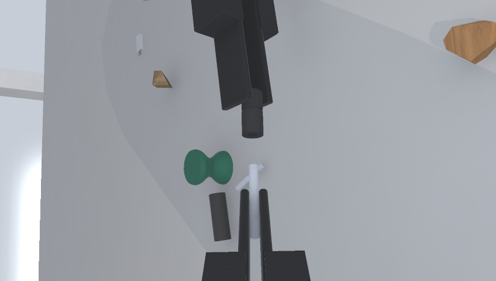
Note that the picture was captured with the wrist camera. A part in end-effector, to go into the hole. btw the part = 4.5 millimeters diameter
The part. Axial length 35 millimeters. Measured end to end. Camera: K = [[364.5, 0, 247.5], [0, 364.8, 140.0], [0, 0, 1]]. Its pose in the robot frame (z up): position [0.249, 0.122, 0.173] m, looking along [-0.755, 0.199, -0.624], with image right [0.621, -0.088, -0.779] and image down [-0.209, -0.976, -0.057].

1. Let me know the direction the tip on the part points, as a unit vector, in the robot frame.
[-0.05, 0.99, -0.13]
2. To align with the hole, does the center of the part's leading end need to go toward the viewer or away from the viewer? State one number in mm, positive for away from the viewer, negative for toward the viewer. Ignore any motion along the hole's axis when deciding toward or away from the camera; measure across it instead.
0.0
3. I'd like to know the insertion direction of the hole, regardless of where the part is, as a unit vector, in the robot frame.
[-0.05, 0.99, -0.13]
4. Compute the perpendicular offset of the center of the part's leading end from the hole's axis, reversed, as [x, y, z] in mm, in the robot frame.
[0.0, 0.0, 0.0]
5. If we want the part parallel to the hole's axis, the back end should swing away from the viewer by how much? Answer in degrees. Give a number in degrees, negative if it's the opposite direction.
0
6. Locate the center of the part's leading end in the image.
[253, 164]
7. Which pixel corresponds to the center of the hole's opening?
[252, 135]
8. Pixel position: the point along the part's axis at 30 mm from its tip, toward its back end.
[254, 227]
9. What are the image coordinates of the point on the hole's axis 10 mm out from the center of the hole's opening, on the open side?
[253, 154]
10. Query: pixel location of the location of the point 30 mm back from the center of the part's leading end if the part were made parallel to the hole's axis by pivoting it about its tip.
[254, 227]
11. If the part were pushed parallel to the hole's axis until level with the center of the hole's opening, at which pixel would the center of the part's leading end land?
[252, 135]
